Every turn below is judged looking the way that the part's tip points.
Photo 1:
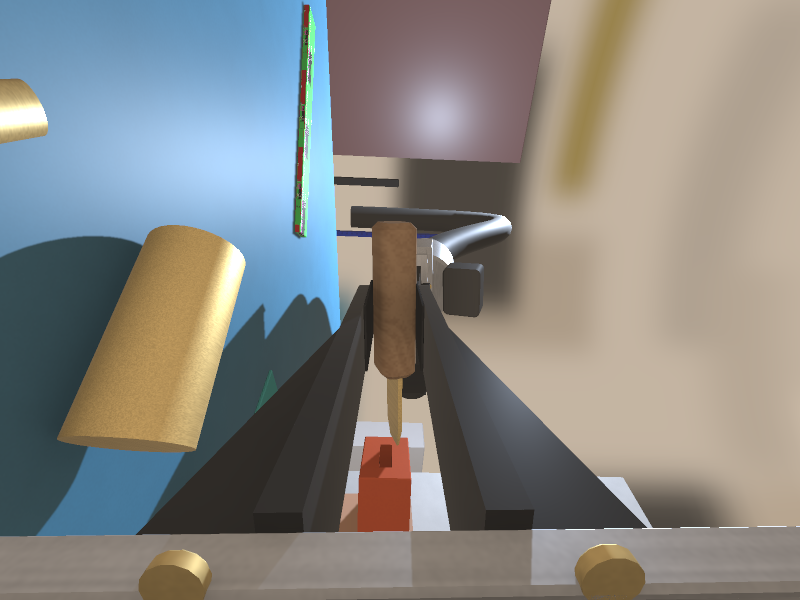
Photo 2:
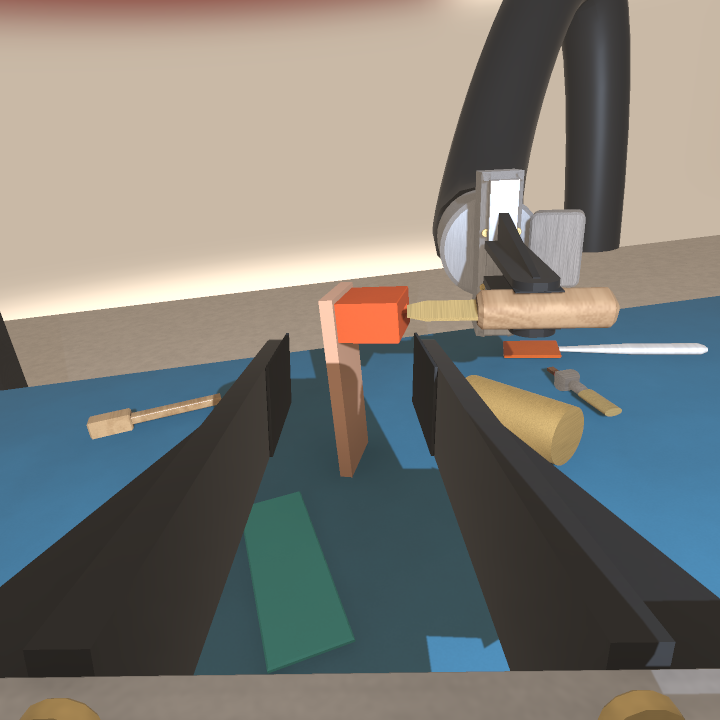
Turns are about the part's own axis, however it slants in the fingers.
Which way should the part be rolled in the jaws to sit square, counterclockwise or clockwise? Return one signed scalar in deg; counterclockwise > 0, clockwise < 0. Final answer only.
-19
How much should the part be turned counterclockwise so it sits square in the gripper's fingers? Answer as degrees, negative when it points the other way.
-19
